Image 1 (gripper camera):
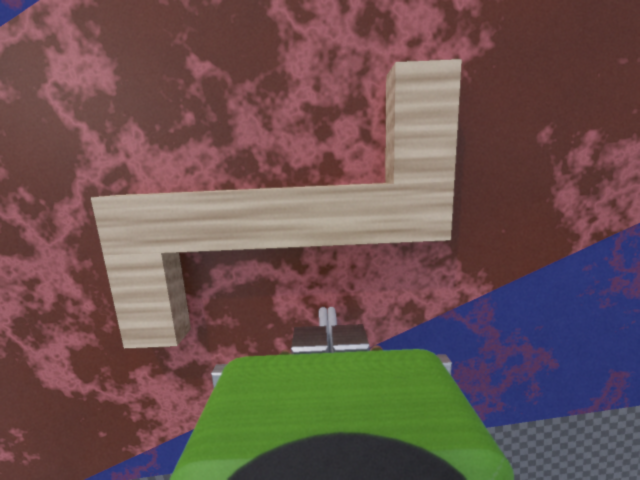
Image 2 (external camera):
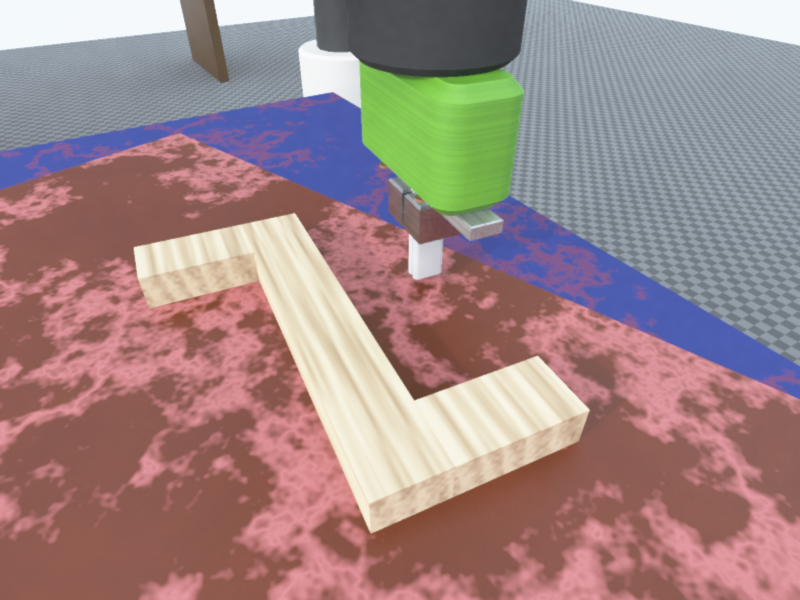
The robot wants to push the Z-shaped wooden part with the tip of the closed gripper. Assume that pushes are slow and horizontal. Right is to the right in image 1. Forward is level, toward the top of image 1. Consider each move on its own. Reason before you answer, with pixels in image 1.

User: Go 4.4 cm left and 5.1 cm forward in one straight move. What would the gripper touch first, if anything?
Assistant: Path of the gripper's tip: (327, 319) to (241, 228)
Height above the table: 0.5 cm to 0.5 cm
After 4.9 cm, a finger hits the Z-shaped wooden part at (260, 242).
Answer: The Z-shaped wooden part

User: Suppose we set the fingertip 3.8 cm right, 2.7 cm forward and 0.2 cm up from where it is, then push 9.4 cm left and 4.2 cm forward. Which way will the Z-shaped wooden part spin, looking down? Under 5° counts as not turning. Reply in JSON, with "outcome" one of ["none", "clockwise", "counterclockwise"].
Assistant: Center of mass: (277, 216)
Path: (400, 274) to (215, 193)
Looking along the push, its line passes 0.2 cm left of the center of mass.
That leaves almost no lever to turn it.
Answer: {"outcome": "none"}

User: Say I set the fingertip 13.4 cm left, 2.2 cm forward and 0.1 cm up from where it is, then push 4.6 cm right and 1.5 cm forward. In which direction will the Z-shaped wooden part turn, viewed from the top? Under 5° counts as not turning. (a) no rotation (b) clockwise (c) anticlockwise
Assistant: Center of mass: (277, 216)
Path: (74, 283) to (159, 255)
The line of the push goes through the center of mass.
That leaves almost no lever to turn it.
Answer: a

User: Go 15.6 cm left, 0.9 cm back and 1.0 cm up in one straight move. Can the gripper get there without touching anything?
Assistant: Path of the gripper's tip: (327, 319) to (28, 346)
Height above the table: 0.5 cm to 1.4 cm
After 7.5 cm, a finger hits the Z-shaped wooden part at (176, 345).
Answer: No.

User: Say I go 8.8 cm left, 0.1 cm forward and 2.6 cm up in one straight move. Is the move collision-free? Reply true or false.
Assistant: Path of the gripper's tip: (327, 319) to (137, 344)
Height above the table: 0.5 cm to 3.0 cm
Nothing is in the way.
Answer: true

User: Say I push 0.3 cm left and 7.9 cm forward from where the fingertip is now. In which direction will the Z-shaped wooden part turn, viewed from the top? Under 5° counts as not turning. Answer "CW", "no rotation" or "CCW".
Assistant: Center of mass: (277, 216)
Path: (327, 319) to (321, 172)
Looking along the push, its line passes 2.3 cm right of the center of mass.
Pushing on the right turns it counterclockwise.
Answer: CCW

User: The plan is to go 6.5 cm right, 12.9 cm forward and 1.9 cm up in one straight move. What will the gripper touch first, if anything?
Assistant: Path of the gripper's tip: (327, 319) to (497, 40)
Height above the table: 0.5 cm to 2.3 cm
After 4.3 cm, a finger hits the Z-shaped wooden part at (362, 241).
Answer: The Z-shaped wooden part
